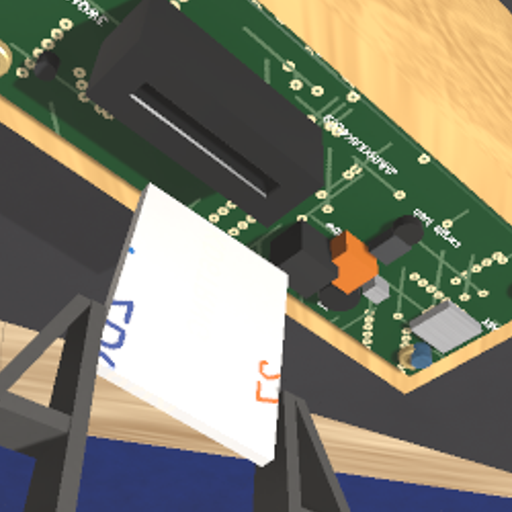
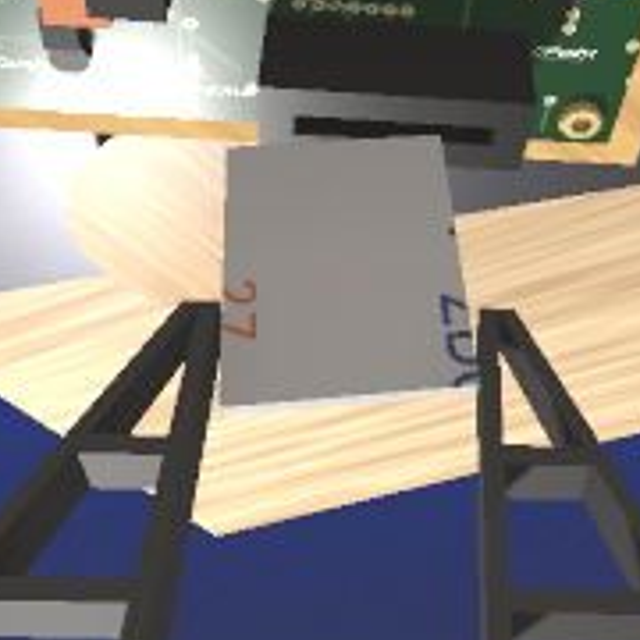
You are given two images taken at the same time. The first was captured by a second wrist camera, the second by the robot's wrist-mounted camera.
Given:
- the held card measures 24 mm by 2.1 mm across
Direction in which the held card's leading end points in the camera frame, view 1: [0.07, -0.61, 0.79]
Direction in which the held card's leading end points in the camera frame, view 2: [-0.12, -0.75, 0.65]
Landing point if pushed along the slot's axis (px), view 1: (221, 193)

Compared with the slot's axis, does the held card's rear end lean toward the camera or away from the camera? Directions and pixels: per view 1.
Toward
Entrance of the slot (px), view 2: (395, 131)
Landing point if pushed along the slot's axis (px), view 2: (337, 93)
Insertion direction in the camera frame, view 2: [-0.04, -0.72, 0.69]
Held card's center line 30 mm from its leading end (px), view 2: (350, 381)
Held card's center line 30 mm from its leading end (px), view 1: (185, 401)
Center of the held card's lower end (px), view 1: (217, 233)
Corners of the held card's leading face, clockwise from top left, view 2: (226, 146), (440, 133), (439, 145), (228, 158)
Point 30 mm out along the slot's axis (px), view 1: (187, 303)
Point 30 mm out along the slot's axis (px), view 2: (396, 335)
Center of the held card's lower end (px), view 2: (334, 145)
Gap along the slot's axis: 8.7 mm

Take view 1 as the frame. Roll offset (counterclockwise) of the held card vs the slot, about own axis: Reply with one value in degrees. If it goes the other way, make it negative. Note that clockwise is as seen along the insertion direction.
5

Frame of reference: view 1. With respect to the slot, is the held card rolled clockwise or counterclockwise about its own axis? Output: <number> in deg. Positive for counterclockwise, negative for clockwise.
5
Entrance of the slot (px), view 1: (209, 142)

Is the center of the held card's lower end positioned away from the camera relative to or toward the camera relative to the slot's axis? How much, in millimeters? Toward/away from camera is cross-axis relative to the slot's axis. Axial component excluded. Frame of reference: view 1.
Away, 8.9 mm

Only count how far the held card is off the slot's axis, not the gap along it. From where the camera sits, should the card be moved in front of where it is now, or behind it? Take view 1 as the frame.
in front

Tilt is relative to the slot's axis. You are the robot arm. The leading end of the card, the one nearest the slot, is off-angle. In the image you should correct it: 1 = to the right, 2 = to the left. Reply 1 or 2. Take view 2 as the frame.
1

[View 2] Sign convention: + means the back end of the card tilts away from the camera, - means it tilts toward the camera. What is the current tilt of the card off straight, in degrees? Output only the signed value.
+2

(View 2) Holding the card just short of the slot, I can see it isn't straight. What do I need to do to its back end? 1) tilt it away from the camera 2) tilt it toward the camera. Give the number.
2
